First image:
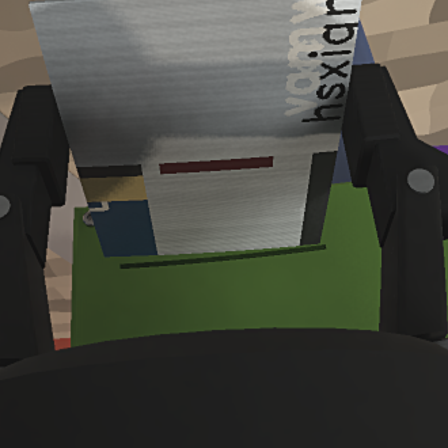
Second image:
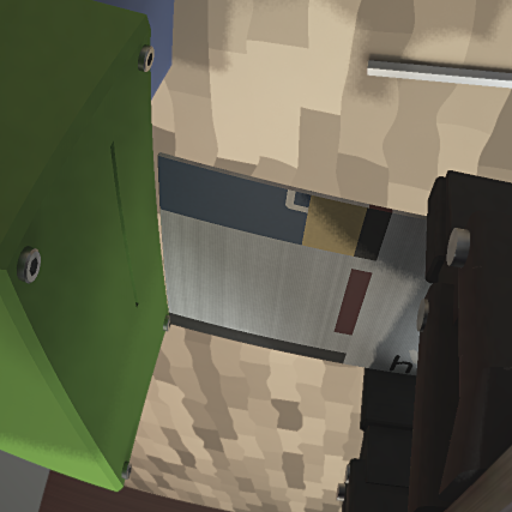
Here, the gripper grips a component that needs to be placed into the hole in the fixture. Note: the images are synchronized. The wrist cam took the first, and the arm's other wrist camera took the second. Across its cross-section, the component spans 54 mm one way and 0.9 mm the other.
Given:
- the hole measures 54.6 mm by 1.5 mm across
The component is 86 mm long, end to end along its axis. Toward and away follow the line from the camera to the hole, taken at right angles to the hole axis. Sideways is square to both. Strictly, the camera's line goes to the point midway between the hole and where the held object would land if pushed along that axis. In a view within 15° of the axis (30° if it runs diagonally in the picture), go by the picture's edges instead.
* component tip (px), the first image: (212, 251)
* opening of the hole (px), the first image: (223, 258)
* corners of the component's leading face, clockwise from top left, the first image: (110, 254), (313, 241), (314, 244), (109, 257)
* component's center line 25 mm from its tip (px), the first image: (209, 198)
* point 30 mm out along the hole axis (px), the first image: (221, 198)
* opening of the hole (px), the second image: (124, 237)
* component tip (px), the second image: (163, 252)
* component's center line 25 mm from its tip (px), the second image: (285, 283)
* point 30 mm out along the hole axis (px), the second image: (264, 275)
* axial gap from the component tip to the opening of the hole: 9.5 mm
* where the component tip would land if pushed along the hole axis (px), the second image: (119, 239)
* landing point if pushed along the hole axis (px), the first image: (213, 267)

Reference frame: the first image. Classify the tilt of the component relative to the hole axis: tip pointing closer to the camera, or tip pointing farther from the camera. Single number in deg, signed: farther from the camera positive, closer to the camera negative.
0

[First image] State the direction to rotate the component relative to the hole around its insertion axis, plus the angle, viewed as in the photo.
counterclockwise, 2°

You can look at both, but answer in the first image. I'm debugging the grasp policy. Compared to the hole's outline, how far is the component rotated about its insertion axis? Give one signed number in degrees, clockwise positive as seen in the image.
2°

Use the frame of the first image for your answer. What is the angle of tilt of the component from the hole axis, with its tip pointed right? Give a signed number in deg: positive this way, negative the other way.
0

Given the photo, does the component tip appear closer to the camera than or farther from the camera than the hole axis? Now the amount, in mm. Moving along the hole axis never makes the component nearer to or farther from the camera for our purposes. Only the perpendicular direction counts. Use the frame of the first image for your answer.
2.7 mm closer
